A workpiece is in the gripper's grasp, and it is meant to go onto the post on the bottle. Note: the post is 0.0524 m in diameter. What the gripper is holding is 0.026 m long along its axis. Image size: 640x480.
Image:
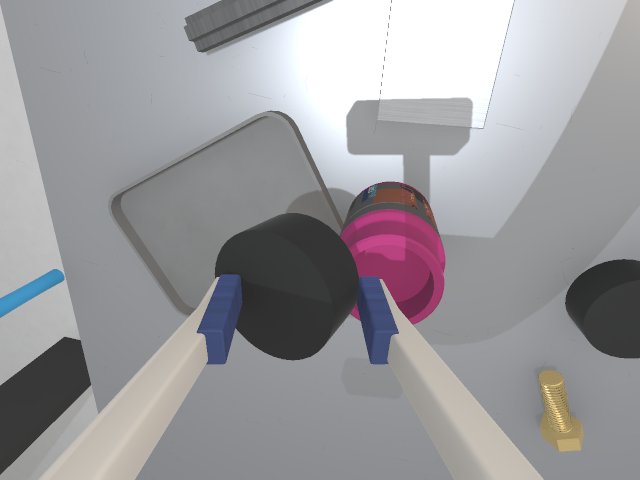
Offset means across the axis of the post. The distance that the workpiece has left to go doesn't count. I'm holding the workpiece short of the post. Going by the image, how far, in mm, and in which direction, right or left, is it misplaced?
41 mm, left

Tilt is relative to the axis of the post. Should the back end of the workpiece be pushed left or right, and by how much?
Right, 17°
